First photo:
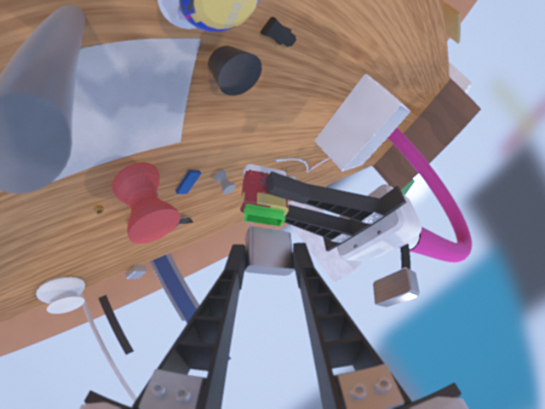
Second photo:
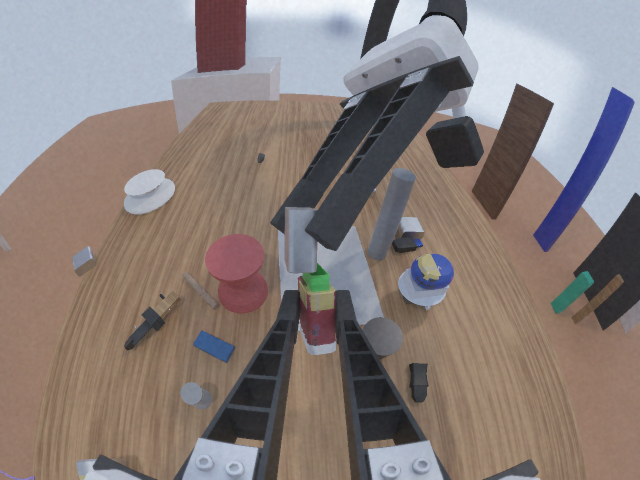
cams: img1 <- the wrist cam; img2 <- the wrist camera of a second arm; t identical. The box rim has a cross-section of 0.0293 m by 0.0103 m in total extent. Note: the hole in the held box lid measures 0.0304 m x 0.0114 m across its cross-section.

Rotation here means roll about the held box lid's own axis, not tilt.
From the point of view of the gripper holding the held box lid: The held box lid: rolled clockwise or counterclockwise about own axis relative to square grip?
Clockwise
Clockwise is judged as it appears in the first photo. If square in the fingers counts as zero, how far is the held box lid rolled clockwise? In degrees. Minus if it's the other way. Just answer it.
21
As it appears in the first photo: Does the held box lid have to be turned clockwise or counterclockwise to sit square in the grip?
Counterclockwise
